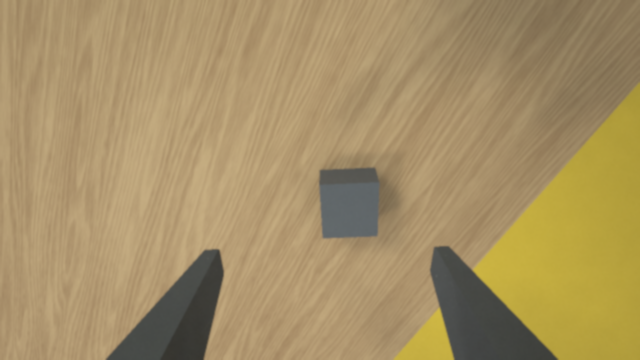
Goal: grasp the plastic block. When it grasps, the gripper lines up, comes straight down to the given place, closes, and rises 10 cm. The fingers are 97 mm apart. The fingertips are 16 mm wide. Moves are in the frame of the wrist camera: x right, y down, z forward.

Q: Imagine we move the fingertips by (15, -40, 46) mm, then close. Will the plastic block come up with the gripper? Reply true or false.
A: true
